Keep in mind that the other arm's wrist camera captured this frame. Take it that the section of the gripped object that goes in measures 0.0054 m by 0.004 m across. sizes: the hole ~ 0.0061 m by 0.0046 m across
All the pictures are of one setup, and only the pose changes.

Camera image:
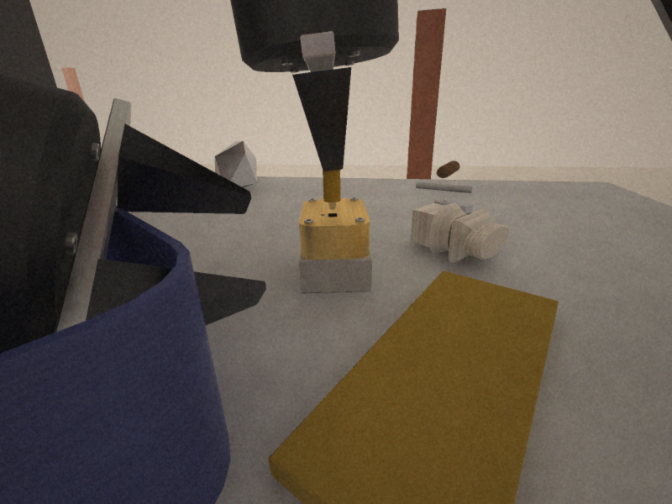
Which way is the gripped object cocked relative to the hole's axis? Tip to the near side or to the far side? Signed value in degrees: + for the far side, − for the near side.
0
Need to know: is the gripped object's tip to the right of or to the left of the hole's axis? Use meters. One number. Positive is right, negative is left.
0.0000
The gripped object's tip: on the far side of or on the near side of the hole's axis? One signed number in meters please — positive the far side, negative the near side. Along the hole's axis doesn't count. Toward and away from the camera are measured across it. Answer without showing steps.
0.0000
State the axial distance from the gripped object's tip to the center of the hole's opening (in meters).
0.0038 m

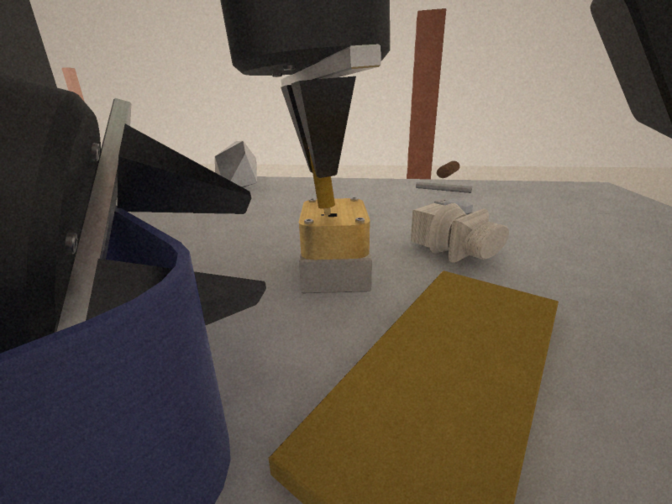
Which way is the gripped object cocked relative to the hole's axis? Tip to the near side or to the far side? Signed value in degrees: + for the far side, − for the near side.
0
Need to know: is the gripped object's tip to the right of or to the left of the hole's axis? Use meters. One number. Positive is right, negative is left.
-0.0025
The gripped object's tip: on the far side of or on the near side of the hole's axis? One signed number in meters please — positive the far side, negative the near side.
-0.0011
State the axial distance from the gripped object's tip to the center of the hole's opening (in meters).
0.0010 m

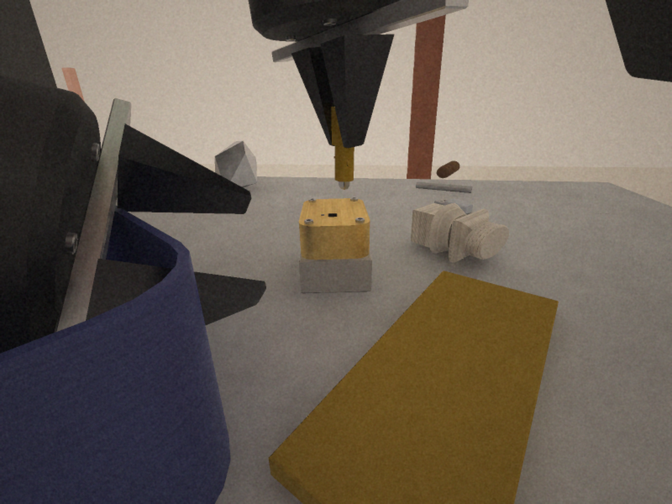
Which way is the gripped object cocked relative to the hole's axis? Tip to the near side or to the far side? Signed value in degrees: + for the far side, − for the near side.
1
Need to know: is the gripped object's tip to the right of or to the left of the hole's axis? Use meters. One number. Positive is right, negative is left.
0.0065
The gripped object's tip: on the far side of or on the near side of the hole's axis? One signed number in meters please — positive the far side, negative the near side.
-0.0033
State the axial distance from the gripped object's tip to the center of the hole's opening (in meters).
0.0154 m
